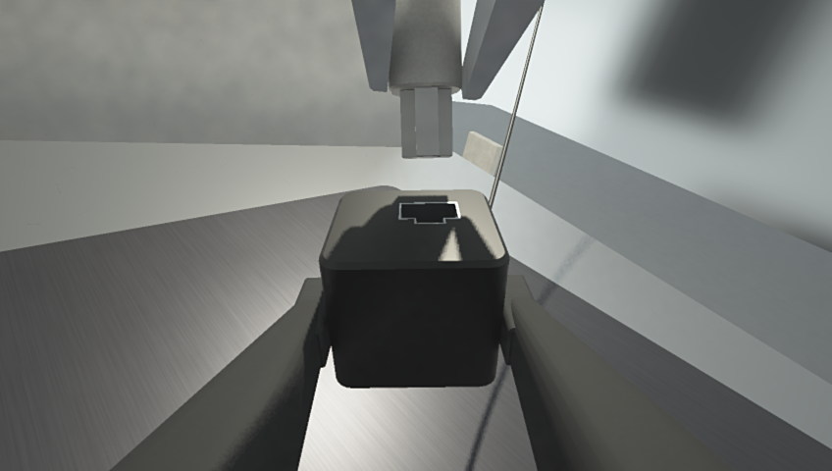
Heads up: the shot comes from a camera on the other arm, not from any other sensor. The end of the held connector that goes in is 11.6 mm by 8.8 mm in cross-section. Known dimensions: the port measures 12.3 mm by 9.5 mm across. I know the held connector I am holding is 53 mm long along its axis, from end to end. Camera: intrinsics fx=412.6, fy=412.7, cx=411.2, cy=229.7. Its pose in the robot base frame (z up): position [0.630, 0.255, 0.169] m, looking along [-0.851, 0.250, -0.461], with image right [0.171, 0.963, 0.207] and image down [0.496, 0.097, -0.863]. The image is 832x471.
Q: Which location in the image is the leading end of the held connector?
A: [426, 157]
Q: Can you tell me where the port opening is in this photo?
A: [429, 210]
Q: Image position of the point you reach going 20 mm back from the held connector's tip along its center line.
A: [424, 69]
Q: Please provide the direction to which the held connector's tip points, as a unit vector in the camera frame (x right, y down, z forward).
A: [0.03, 0.99, 0.12]
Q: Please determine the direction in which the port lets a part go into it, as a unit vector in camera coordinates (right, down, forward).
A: [0.02, 0.88, 0.48]
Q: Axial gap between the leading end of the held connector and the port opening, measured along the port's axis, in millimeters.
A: 8.1 mm
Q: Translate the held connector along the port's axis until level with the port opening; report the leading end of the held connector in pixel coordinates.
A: [426, 189]
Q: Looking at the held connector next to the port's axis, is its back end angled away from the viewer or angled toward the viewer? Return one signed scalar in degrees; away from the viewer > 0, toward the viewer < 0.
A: 22
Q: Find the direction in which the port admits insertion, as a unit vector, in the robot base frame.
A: [0.03, 0.22, -0.98]
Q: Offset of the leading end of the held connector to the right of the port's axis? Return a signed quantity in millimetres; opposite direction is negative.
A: -0.5
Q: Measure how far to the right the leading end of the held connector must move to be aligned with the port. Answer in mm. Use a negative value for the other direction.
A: 0.5
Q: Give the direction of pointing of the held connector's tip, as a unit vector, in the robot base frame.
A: [0.39, 0.16, -0.91]
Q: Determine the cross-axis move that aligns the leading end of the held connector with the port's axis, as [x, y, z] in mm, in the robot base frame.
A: [11.6, -1.9, -0.1]
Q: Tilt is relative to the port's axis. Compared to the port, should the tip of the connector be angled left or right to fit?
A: Left.
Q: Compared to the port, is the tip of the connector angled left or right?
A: Right.
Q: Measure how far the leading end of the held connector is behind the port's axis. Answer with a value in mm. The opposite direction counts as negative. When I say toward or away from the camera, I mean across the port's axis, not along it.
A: 11.7
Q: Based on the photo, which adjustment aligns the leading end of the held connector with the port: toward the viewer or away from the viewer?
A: Toward
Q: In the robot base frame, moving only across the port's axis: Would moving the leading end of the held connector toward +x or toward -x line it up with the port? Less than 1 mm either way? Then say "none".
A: +x
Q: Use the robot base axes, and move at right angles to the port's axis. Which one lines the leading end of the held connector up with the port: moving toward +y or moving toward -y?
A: -y
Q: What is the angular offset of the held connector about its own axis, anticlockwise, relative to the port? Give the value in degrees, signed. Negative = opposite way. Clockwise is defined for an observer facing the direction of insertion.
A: 0
